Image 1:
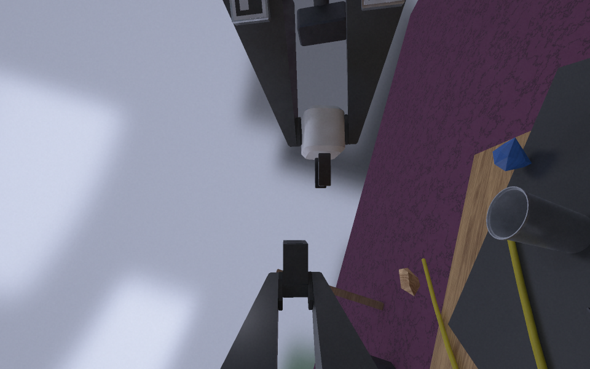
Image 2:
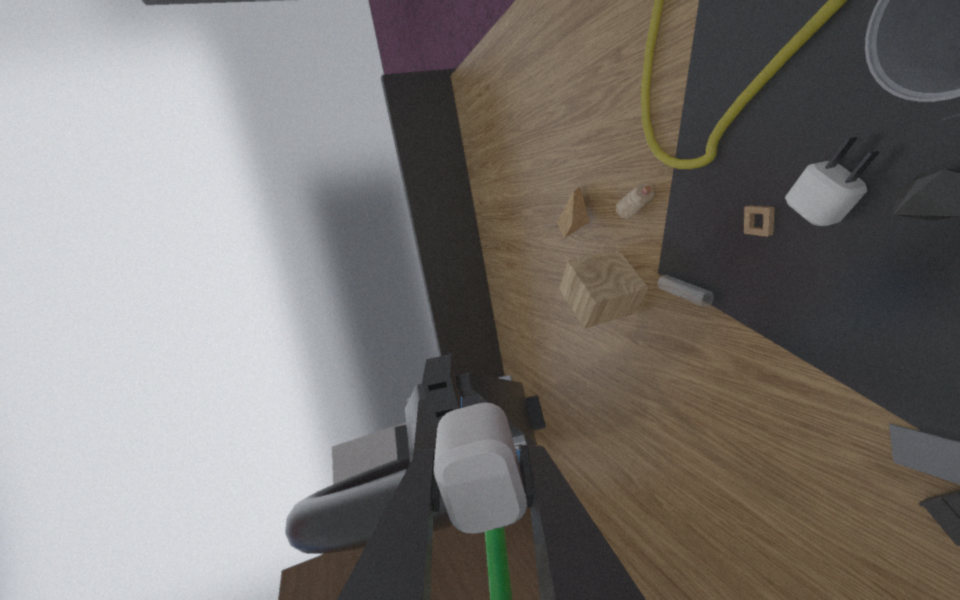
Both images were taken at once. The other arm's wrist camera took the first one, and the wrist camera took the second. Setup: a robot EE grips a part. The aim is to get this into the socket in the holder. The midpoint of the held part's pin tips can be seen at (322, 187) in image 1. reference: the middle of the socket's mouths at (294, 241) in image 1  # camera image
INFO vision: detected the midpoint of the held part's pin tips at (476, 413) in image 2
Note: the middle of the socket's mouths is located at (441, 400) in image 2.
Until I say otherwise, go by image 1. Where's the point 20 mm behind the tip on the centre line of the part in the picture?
(322, 150)

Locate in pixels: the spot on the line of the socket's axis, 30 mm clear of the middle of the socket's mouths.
(294, 182)

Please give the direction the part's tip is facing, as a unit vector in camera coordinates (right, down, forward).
[0.00, 0.99, -0.11]

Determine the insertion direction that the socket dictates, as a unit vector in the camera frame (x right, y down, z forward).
[0.00, 0.99, -0.11]

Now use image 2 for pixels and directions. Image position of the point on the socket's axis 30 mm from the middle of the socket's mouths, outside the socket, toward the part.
(438, 441)

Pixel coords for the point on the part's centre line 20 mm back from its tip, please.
(478, 446)

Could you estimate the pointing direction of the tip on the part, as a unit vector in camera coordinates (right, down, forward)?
[-0.06, -0.26, 0.96]

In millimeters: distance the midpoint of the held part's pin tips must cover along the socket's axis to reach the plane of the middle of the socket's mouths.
28.4 mm

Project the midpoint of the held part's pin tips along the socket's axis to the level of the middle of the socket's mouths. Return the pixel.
(474, 378)

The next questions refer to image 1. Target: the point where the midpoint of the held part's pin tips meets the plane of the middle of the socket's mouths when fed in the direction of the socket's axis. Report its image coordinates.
(323, 240)

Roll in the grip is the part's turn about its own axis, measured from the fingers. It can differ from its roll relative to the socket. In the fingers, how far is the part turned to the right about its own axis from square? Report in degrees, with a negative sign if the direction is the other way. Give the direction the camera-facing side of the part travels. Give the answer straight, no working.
15

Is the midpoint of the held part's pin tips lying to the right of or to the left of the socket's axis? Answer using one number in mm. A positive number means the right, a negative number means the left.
14.6

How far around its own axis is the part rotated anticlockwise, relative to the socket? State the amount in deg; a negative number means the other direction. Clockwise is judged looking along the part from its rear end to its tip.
3

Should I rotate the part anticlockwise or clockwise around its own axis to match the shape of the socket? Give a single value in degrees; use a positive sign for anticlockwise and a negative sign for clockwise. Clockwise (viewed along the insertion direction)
-3

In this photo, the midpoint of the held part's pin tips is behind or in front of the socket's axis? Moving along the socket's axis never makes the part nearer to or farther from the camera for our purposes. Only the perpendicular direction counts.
Behind

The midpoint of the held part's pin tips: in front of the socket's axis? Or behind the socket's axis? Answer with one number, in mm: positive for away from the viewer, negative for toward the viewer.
7.9

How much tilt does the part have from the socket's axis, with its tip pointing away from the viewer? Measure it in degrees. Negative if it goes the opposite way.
0

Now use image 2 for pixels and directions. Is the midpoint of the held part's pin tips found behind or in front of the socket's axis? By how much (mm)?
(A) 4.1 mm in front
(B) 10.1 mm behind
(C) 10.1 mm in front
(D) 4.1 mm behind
C
